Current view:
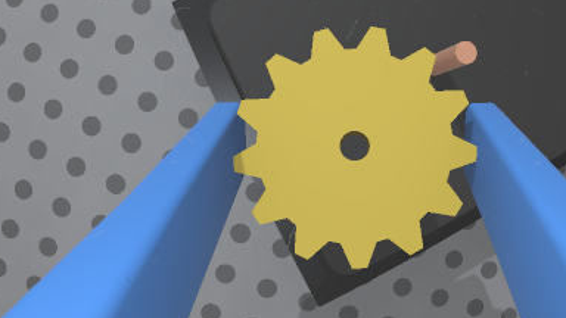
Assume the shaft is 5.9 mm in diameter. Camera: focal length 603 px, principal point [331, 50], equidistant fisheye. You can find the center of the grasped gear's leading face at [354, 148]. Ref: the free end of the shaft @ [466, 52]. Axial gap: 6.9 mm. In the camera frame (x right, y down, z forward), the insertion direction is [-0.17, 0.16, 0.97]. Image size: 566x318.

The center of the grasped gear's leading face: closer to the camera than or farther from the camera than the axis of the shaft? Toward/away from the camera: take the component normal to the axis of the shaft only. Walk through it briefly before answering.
Leading end at [354, 148], shaft at [466, 52]
Gap along the axis ≈ 6.9 mm
Pushed straight on, it lands at [348, 148]
Its miss has a component of 139.4 px closer to the camera
Scale that way ≈ 3.95 px/mm
Offset = 139.4 / 3.95 = 35.3 mm
Answer: Closer

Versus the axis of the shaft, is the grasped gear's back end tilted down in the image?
No

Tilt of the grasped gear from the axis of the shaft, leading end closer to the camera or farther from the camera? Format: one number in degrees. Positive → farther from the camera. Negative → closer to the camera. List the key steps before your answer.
If it were straight, the grasped gear would be seen about 12° from end-on
It's seen about 2° from end-on
Its back end leans 12 - 2 = 10° closer to the camera, so its leading end points farther from the camera
Answer: 10
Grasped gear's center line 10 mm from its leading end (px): [354, 146]
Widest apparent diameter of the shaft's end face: 23 px
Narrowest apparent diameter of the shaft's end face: 21 px
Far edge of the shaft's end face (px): [476, 49]
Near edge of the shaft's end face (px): [455, 55]
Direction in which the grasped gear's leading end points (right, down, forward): [0.03, 0.20, 0.98]
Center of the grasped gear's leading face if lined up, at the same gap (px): [476, 47]
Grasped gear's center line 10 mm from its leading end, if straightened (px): [364, 148]
